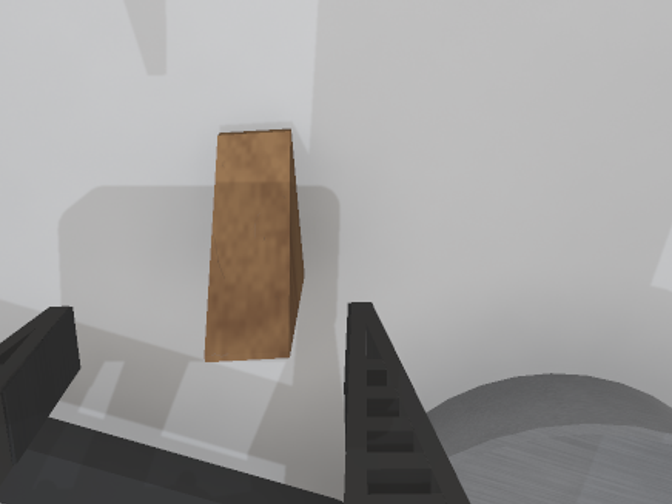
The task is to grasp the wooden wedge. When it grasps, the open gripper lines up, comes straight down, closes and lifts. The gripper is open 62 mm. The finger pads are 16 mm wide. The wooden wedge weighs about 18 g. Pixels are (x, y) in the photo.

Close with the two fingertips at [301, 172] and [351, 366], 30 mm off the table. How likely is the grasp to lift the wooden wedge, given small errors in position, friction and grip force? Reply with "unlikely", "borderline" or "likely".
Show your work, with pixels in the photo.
Way in: clear.
Between the pads: nothing. They close 2 mm to the side of it.
Answer: unlikely
